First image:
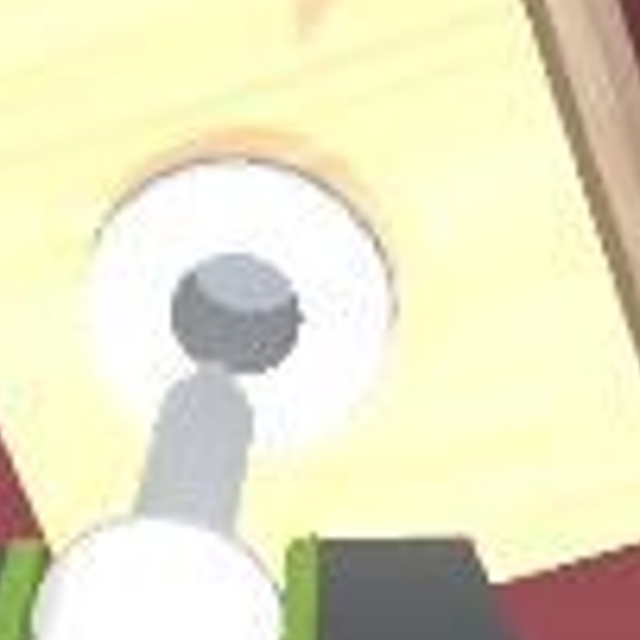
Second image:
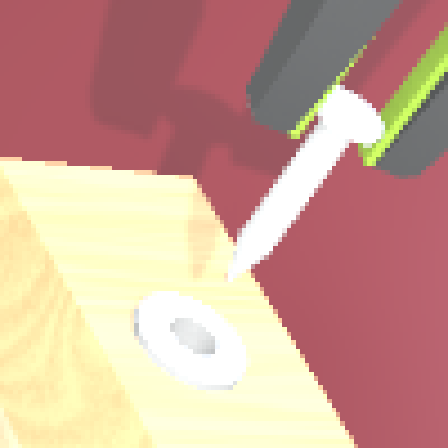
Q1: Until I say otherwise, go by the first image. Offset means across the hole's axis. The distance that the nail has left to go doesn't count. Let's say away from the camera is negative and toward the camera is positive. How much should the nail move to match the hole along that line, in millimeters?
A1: -0.8 mm

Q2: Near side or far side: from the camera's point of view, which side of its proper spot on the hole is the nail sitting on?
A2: Near side

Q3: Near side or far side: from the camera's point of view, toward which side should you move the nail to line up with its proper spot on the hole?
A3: Far side
